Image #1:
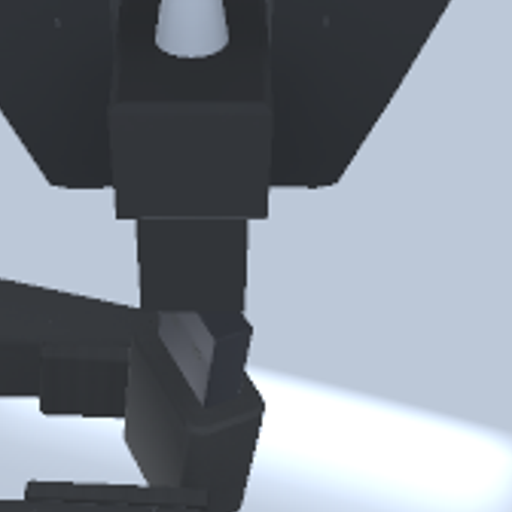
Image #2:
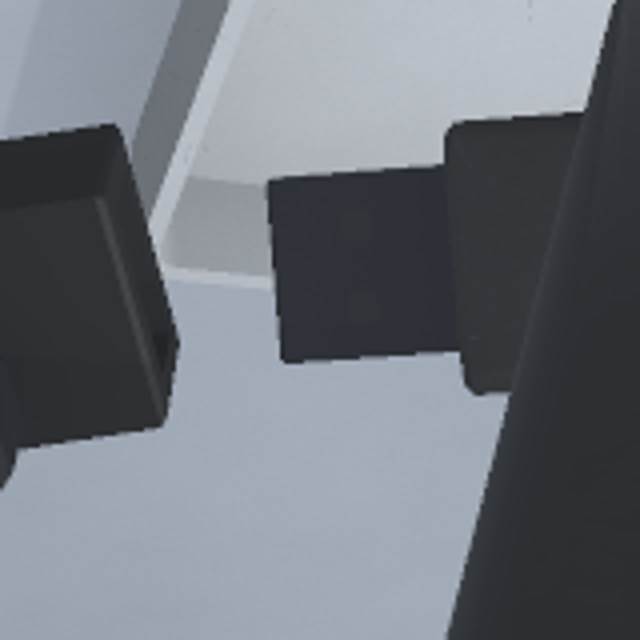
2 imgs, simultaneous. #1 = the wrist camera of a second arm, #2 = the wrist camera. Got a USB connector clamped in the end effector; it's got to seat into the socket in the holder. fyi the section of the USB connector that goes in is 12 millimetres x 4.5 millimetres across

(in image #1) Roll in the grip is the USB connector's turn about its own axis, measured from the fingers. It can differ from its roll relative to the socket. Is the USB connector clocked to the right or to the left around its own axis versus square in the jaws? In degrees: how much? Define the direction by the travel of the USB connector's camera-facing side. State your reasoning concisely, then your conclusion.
Across its tip, its midline runs from (190,300) to (227,289)
Square in the fingers, that would run from (187,293) to (230,296)
So it's rolled about 27° to the right
Answer: 27° right

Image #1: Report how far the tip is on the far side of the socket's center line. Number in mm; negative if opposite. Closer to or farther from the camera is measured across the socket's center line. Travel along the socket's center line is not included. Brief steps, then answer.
Image #1: tip at (209,295), socket at (193,252)
Image #2: tip at (279,269), socket at (144,274)
Let g be the gap along the axis, d the offset away from image #1's camera, and s the offset to the right in image #1
s ≈ 1.5 mm
In image #1 it looks 4.6 mm out along the axis: 0.73 g - 0.69 d + 0.01 s = 4.6
In image #2 it looks 8.6 mm out along the axis: 0.98 g + 0.1 d + 0.18 s = 8.6
Solving: g = 8.3 mm, d = 2.1 mm
Answer: 2.1

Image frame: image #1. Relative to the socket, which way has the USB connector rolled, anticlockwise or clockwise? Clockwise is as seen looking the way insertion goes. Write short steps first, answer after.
Across its tip, its midline runs from (190,300) to (227,289)
Matched to the socket, that would run from (187,293) to (230,296)
So it's rolled about 27° clockwise
Answer: clockwise

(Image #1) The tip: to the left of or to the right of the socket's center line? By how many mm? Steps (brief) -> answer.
Tip at (209,295), socket at (193,252)
Gap along the axis ≈ 8.3 mm
Pushed straight in, it lands at (209,238)
Its miss has a component of 15.6 px to the right
Scale that way ≈ 10.1 px/mm
Offset = 15.6 / 10.1 = 1.5 mm
Answer: 1.5 mm right

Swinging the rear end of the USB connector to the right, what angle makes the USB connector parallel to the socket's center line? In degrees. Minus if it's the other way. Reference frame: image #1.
6

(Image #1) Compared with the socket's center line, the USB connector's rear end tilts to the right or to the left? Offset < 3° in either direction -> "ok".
left

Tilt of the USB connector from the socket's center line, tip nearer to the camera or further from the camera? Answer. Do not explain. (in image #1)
nearer

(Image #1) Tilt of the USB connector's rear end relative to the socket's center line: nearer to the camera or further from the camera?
further
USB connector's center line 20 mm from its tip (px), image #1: (191,407)
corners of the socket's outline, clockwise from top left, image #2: (125,170), (170,333), (163,376), (115,210)
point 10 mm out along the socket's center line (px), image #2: (298,250)
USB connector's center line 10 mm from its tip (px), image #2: (431,258)
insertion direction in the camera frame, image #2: [-0.99, 0.15, -0.01]
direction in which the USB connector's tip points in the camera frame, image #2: [-1.00, 0.08, 0.06]
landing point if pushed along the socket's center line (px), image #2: (154,289)

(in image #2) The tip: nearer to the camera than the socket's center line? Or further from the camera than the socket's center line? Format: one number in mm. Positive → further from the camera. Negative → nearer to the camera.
2.4
